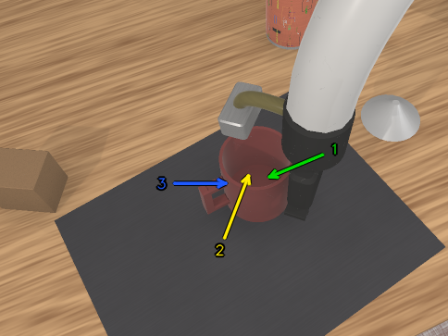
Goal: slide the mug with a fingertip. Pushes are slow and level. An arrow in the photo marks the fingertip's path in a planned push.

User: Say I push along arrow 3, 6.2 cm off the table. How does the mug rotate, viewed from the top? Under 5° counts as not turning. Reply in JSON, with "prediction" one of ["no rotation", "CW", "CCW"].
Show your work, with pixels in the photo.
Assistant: The push goes from (174, 183) to (225, 183).
In the photo, it goes mostly right.
The center of mass is at (252, 180). Projected to the push's height, it's at (251, 167).
The push's line passes below the center of mass.
Pushing right, below the center of mass, turns it counterclockwise.
Answer: {"prediction": "CCW"}
